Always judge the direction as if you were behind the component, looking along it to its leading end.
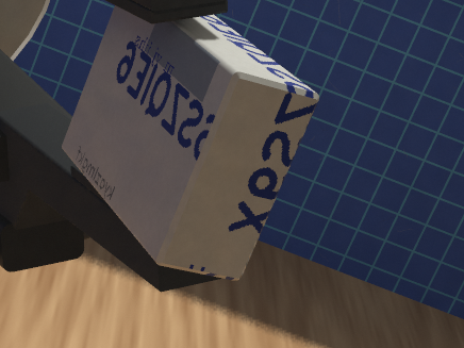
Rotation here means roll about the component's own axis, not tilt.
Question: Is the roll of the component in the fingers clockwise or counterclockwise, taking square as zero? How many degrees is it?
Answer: counterclockwise, 22.3 deg
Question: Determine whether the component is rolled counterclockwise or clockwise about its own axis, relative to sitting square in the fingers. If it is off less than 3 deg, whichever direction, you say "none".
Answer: counterclockwise
